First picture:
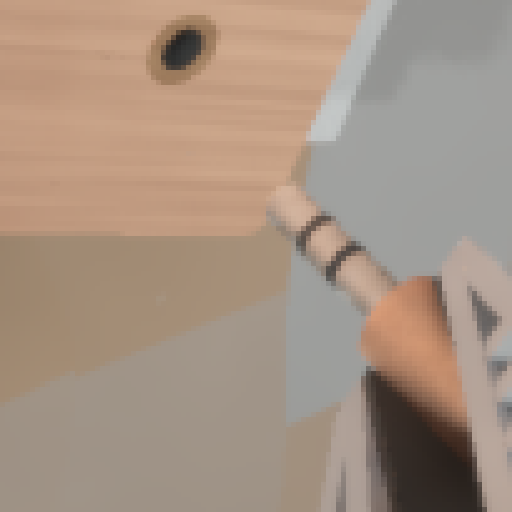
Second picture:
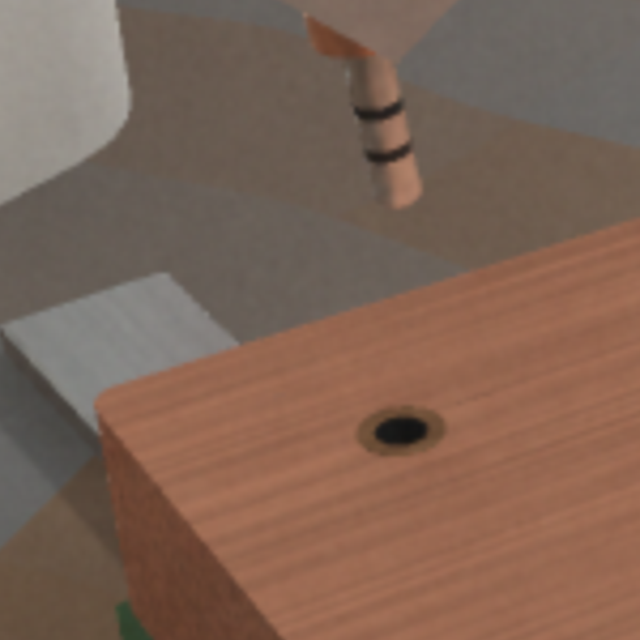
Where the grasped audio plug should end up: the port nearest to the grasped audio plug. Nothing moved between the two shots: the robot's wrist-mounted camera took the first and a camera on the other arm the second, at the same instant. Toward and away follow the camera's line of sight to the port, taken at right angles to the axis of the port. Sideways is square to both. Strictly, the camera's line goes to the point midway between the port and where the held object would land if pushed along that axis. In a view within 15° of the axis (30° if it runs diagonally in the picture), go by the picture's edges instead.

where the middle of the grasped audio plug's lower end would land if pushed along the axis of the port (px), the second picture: [422, 416]
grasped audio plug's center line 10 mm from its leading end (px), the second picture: [373, 81]

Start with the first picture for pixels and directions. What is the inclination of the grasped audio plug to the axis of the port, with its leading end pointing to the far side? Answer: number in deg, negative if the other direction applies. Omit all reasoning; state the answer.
-5

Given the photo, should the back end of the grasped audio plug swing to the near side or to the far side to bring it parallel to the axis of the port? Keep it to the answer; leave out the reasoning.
near side
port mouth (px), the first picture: [182, 49]
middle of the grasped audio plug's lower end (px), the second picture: [399, 199]
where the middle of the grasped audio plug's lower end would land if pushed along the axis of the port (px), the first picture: [156, 58]

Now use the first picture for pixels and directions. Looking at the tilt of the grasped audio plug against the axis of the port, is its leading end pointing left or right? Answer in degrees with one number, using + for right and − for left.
-3

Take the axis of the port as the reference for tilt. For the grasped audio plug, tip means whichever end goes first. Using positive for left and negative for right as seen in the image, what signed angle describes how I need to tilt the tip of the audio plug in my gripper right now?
-3°
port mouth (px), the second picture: [401, 431]

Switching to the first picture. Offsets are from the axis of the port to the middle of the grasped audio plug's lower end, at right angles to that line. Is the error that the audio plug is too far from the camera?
No

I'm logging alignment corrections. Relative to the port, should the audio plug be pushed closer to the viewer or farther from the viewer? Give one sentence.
It should be pushed farther from the viewer.
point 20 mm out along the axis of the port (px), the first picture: [313, 194]
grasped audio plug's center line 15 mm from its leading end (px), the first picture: [409, 328]
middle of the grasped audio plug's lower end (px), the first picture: [280, 198]
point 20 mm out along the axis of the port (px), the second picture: [376, 203]

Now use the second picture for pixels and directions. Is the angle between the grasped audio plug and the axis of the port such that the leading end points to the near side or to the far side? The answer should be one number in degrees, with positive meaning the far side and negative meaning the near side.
2

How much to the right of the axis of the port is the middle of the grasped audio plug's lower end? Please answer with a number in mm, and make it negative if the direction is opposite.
2
